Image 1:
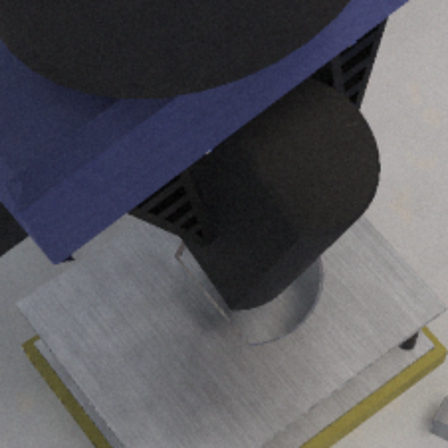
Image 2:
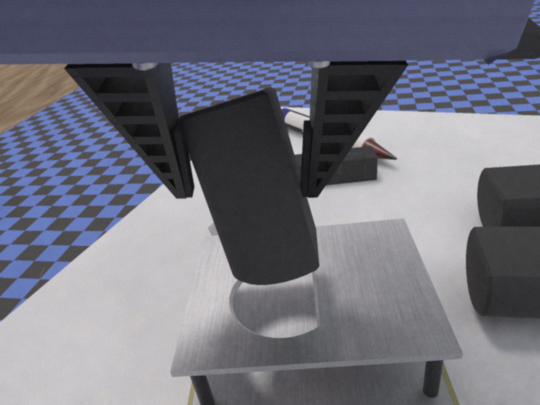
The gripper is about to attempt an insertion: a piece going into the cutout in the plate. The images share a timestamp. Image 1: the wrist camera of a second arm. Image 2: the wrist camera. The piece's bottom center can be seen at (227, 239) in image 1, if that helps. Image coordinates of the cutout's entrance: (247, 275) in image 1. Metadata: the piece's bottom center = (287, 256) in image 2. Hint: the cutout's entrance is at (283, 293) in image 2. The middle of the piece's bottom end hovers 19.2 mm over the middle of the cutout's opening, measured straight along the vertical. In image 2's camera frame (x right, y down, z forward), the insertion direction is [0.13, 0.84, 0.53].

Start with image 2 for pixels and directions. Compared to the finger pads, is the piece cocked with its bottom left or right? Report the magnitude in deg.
16 degrees right
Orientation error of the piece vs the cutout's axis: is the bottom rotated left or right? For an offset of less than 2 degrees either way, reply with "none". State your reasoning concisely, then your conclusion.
Bottom at (287, 256)
50 mm back along its center line: (239, 106)
If it were straight, that would be at (267, 111)
The difference has a component of 27.5 px left
At about 3.58 px/mm, that's 27.5 / 3.58 = 7.7 mm
Its top leans asin(7.7 / 50) = 9° that way, so its bottom points right
So: Right
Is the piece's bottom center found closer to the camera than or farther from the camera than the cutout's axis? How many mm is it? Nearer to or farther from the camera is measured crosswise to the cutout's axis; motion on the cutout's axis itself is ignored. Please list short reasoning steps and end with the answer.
Image 2: bottom at (287, 256), cutout at (283, 293)
Image 1: bottom at (227, 239), cutout at (247, 275)
Let g be the gap along the axis, d the offset away from image 2's camera, and s the offset to the right in image 2
s ≈ 3.0 mm
In image 2 it looks 11.3 mm out along the axis: 0.71 g + 0.7 d - 0.01 s = 11.3
In image 1 it looks 9.0 mm out along the axis: 0.44 g - 0.69 d - 0.58 s = 9.0
Solving: g = 19.2 mm, d = -3.3 mm
So: 3.3 mm closer
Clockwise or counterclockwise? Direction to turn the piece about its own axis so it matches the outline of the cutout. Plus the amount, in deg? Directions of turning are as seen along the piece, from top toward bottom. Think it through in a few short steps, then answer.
Across its bottom, its midline runs from (248, 266) to (327, 246)
Matched to the cutout, that would run from (248, 266) to (327, 247)
So it's rolled about 0°
So: 0 degrees
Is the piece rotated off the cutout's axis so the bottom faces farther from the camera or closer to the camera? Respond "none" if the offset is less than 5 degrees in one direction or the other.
Closer
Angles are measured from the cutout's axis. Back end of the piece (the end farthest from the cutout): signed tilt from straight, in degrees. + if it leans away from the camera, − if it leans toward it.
17°
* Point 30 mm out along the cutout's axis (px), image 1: (245, 219)
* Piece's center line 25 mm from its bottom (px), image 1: (258, 201)
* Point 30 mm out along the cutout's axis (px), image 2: (273, 225)
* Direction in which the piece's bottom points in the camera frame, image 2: [0.29, 0.92, 0.26]
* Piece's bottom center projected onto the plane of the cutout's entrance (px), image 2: (293, 298)
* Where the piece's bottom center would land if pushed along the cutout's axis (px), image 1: (230, 273)
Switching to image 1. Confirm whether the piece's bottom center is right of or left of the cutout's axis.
Left
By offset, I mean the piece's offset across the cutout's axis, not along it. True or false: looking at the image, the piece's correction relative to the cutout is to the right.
True
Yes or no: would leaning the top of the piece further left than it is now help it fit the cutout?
yes
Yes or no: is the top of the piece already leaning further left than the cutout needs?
no
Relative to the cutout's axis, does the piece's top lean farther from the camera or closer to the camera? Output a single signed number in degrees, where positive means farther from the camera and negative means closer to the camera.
-8
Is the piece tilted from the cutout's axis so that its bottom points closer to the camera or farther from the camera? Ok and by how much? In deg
8 degrees farther
